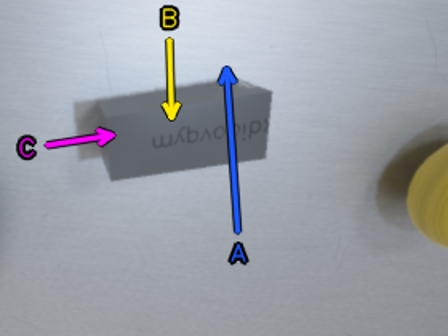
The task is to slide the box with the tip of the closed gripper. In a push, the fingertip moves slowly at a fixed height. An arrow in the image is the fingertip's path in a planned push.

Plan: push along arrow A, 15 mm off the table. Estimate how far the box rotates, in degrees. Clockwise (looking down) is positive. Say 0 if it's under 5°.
-57
